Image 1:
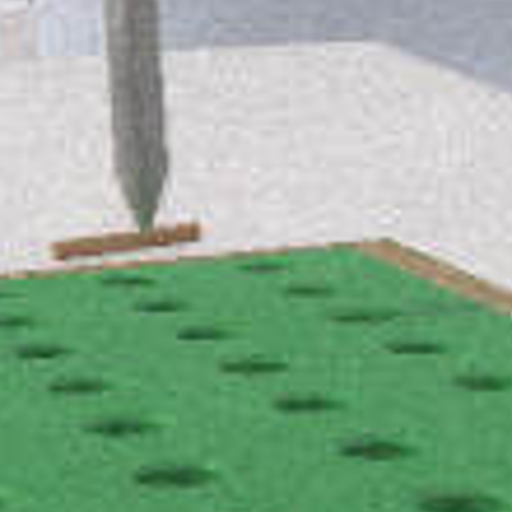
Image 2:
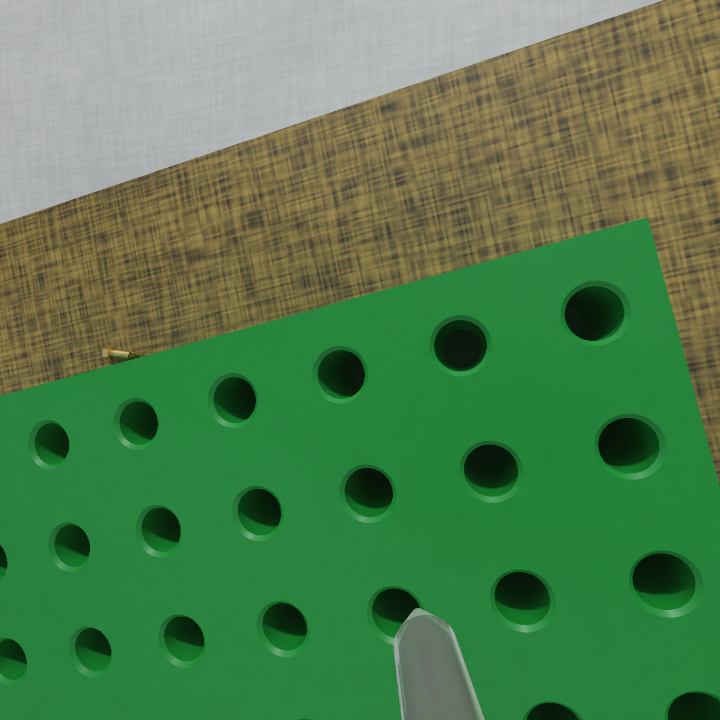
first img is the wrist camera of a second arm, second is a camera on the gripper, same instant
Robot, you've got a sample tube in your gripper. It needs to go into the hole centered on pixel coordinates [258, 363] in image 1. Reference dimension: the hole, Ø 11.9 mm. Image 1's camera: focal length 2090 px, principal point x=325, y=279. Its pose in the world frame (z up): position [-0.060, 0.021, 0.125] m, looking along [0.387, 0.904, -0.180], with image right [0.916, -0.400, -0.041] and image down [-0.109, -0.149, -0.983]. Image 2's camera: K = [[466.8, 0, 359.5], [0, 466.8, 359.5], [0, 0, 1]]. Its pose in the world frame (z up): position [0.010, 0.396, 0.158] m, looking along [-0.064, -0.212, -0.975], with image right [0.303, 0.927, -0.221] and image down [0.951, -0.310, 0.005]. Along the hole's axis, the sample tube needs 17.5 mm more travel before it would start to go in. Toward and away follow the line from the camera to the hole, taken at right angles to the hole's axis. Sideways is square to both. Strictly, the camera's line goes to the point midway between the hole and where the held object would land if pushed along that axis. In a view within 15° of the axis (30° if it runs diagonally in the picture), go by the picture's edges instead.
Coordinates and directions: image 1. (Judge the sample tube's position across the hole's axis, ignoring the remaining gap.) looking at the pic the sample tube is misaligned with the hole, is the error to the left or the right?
to the left

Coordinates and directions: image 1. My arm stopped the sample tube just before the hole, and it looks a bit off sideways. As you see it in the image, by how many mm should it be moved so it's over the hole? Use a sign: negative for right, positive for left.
-18.1 mm

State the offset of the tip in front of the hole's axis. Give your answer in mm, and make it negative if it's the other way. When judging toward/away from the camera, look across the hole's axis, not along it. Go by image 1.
-34.7

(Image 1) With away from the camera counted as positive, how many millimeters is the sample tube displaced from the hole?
34.7 mm

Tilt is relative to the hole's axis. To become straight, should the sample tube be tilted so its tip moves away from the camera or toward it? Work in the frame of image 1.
It should be tilted so its tip moves away from the camera.
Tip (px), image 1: x=145, y=231
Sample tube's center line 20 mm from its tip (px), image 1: x=138, y=119
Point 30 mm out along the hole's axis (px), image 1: x=250, y=182
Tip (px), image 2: x=418, y=615
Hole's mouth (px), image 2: x=282, y=629
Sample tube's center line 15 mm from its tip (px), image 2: x=429, y=665
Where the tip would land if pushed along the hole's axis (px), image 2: x=425, y=574
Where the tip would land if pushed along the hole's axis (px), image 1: x=150, y=327
